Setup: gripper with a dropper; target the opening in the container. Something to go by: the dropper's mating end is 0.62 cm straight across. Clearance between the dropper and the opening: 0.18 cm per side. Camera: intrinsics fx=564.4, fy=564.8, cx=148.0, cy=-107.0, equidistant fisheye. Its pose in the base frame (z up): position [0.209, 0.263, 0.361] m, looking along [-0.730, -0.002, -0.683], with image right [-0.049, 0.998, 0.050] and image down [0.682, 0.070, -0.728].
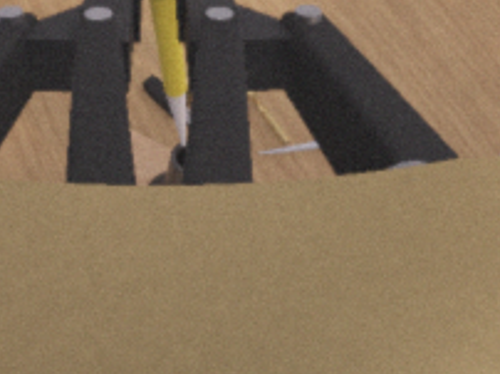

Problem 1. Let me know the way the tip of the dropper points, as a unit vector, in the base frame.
[0.02, 0.16, -0.99]

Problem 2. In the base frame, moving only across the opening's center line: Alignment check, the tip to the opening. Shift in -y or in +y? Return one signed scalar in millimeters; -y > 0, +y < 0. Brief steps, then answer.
Move right ≈ 3.0 mm, along [0.25, 0.97, 0.00]
Move away from the camera ≈ -3.4 mm, along [-0.97, 0.25, 0.00]
y: 3.0 × 0.97 + -3.4 × 0.25 = 2.1 mm
Answer: -2.1

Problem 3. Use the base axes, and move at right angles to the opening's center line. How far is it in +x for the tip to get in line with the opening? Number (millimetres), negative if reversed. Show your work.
Move right ≈ 3.0 mm, along [0.25, 0.97, 0.00]
Move away from the camera ≈ -3.4 mm, along [-0.97, 0.25, 0.00]
x: 3.0 × 0.25 + -3.4 × -0.97 = 4.0 mm
Answer: 4.0

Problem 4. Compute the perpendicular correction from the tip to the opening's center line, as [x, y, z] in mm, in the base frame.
[4.1, 2.0, 0.0]

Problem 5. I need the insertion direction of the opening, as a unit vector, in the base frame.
[0.00, 0.00, -1.00]

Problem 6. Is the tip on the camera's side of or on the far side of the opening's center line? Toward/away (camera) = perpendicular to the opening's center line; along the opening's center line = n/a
Far side

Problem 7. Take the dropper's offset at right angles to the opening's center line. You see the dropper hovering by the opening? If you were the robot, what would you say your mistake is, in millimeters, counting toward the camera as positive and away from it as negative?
-3.4 mm

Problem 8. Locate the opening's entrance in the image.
x=188, y=157

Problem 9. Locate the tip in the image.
x=183, y=145

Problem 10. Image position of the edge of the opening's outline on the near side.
x=184, y=168

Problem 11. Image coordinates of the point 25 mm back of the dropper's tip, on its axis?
x=179, y=117

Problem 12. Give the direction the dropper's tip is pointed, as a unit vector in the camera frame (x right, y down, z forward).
[0.11, 0.74, 0.66]

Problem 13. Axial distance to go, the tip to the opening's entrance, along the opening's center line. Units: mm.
Unclear at this size: probably 0 to 12 mm. A closer look would help.

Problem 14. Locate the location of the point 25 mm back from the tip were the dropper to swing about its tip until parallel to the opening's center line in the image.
x=191, y=118

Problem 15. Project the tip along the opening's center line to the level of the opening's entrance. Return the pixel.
x=183, y=146
